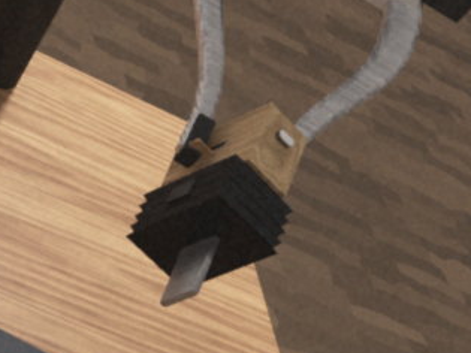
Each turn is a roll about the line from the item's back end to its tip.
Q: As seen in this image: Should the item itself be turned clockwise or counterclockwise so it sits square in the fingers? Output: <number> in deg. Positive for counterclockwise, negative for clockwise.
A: +20
